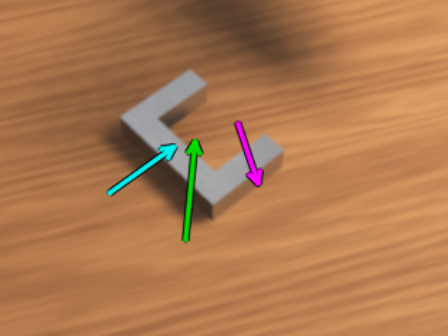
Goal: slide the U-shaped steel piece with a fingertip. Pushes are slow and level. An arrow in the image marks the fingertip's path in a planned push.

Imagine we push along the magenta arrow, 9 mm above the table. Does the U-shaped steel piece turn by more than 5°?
Yes
